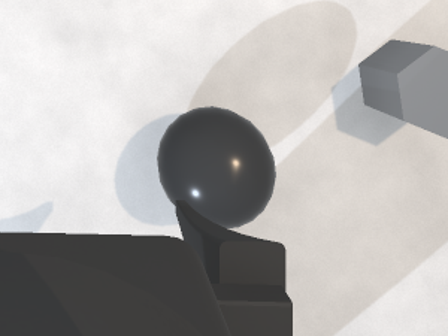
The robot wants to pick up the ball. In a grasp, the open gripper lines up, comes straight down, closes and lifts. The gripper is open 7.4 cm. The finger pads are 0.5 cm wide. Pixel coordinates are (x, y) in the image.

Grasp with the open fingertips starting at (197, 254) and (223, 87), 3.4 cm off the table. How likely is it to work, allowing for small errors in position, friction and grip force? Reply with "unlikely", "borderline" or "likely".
borderline
